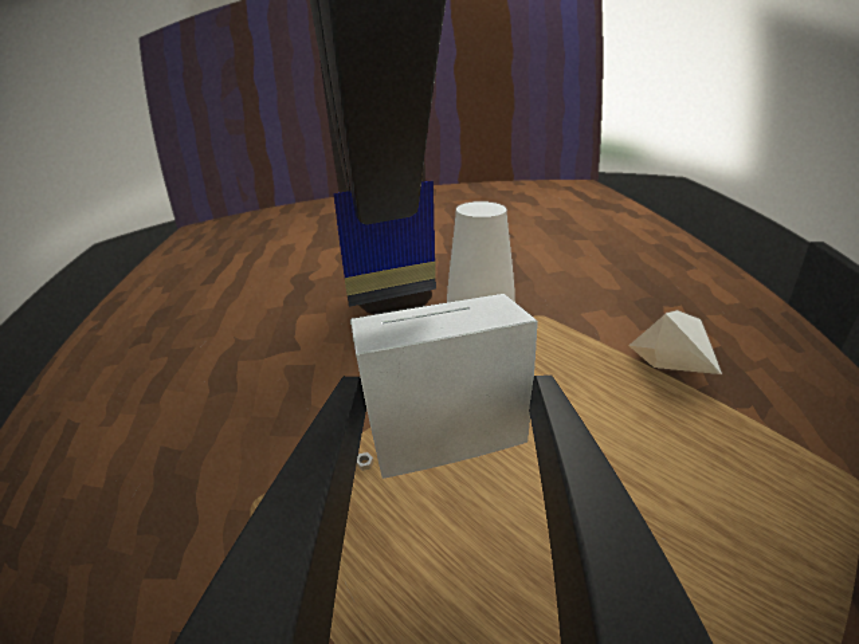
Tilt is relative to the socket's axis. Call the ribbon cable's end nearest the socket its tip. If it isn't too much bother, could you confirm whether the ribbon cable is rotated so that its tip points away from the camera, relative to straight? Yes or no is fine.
Yes
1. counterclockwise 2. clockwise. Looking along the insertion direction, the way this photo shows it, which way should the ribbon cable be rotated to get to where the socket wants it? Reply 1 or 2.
2
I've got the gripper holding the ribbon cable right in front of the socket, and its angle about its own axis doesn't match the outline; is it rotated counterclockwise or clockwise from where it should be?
It's rotated 6° counterclockwise from where it should be.
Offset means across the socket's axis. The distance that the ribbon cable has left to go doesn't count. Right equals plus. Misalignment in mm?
-10.3 mm
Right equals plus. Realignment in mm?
10.3 mm
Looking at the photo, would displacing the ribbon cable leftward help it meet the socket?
No
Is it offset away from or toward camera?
Toward
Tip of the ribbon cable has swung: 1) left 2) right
1
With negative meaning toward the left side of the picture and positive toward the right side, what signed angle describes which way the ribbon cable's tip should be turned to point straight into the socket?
+2°
